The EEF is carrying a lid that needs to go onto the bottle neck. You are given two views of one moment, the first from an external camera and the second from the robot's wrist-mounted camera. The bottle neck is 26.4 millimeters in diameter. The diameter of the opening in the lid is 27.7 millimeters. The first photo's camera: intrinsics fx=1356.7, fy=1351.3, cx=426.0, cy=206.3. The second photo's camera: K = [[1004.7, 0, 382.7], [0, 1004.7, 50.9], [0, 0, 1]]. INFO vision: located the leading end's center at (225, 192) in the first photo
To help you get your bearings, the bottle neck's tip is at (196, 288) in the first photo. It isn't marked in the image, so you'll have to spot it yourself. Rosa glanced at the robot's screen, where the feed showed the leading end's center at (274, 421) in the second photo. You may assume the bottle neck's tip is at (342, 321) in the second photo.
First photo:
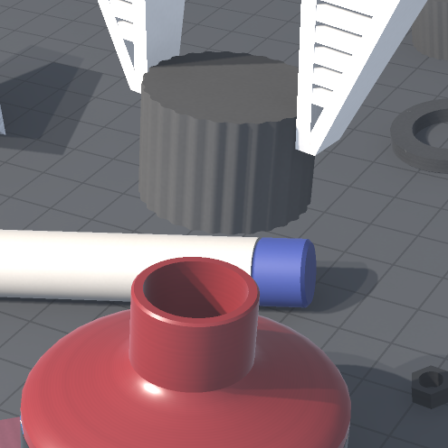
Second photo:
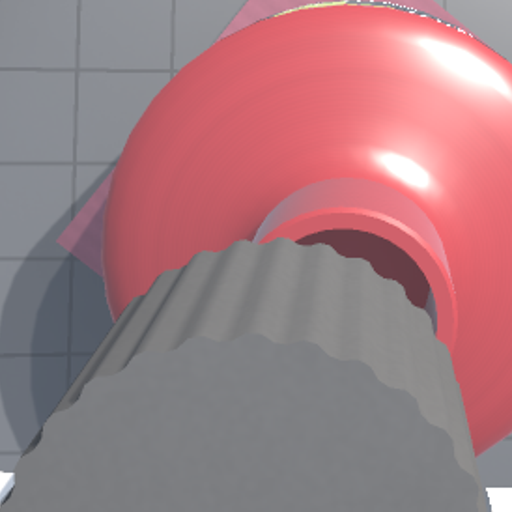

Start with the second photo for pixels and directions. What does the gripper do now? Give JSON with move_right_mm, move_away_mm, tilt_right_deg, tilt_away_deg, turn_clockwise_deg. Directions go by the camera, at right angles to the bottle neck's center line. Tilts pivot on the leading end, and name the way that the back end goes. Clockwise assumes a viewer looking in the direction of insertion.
{"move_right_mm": 5.1, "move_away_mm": -1.2, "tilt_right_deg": -1, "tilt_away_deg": 0, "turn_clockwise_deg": 0}
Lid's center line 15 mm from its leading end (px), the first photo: (229, 123)
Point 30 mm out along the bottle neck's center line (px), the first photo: (203, 161)
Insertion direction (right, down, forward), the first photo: [-0.13, 0.87, 0.48]
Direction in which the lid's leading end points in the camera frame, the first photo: [-0.12, 0.87, 0.47]
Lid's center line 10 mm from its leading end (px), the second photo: (263, 478)
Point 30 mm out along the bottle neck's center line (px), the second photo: (330, 445)
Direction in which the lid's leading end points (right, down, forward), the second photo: [-0.02, -0.09, 1.00]
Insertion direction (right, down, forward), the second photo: [-0.01, -0.08, 1.00]
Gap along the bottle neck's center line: 24.7 mm
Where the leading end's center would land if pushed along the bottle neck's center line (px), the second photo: (296, 325)
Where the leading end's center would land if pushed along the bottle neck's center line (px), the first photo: (218, 296)
